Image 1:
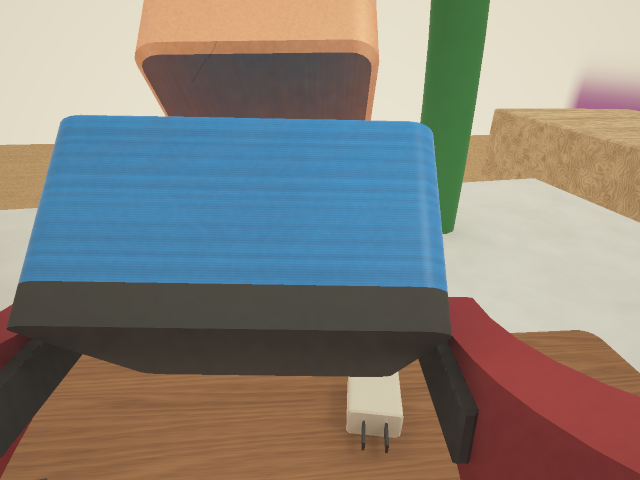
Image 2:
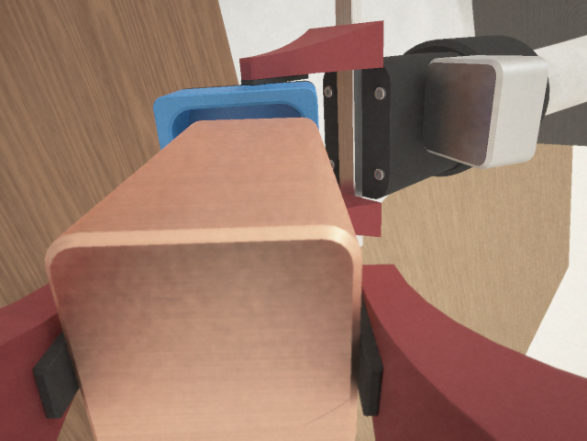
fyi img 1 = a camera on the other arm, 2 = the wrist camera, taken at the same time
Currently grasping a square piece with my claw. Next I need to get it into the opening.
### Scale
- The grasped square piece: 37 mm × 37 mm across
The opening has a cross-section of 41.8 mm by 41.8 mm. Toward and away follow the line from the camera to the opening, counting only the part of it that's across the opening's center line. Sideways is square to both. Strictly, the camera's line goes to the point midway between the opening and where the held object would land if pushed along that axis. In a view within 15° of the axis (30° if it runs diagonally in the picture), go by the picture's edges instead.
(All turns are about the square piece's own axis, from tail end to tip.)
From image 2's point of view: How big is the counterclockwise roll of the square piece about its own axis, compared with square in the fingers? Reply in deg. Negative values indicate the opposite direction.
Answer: 1.9
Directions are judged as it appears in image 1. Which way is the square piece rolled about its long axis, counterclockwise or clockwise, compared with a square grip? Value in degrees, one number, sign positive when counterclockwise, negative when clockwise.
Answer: -1.9
